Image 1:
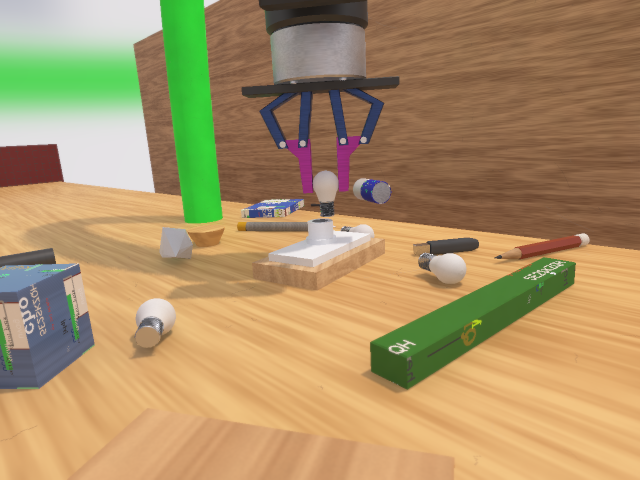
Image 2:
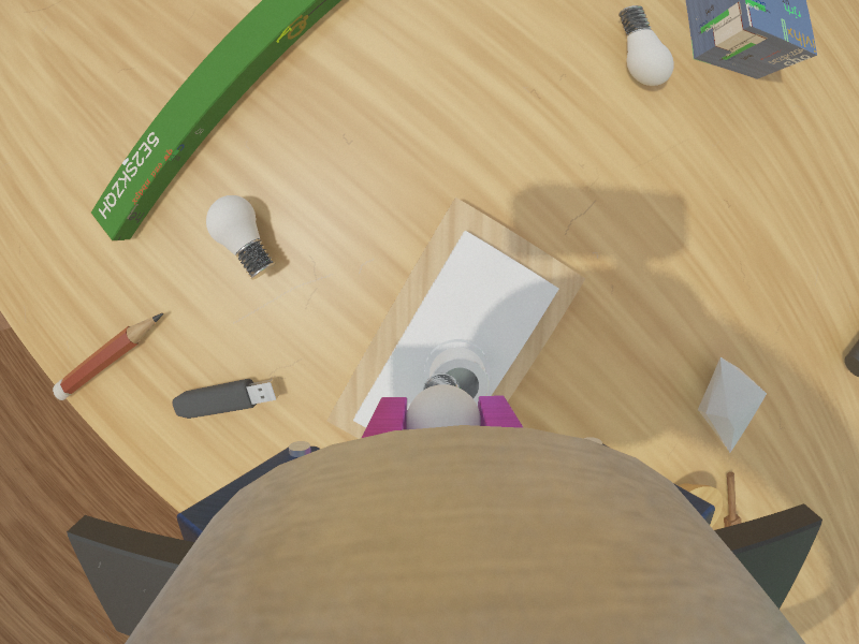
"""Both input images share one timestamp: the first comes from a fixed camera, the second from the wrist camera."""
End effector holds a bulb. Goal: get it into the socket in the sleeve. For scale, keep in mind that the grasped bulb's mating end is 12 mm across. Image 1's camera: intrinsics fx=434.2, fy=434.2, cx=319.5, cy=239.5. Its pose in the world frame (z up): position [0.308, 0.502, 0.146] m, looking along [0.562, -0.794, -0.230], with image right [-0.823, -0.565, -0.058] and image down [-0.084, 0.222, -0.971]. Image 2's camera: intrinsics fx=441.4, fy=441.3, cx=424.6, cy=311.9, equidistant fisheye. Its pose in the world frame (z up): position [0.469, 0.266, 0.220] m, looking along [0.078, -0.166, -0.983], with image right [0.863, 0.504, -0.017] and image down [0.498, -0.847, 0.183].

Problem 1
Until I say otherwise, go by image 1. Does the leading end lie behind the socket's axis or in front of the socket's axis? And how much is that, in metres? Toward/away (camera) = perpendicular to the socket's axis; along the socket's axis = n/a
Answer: in front, 0.0007 m

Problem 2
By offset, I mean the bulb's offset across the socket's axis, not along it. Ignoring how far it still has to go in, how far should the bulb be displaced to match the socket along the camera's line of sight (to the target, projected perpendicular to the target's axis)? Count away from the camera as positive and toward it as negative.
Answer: +0.7 mm

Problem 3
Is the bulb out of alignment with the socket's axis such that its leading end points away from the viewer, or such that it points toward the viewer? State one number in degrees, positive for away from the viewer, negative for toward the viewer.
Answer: 0.0

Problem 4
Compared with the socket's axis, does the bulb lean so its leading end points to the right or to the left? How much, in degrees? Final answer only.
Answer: 0.0 deg
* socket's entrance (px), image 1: (320, 220)
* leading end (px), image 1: (327, 215)
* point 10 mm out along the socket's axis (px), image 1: (319, 208)
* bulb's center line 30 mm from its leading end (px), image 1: (325, 177)
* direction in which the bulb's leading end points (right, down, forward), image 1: [0.06, 0.97, 0.23]
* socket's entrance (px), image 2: (459, 386)
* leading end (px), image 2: (441, 389)
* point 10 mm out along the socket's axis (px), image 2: (461, 397)
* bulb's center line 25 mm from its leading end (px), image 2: (443, 421)
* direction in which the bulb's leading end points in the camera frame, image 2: [0.02, -0.18, 0.98]
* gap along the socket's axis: 0.0037 m
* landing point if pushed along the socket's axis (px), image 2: (441, 385)
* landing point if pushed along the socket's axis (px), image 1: (327, 220)
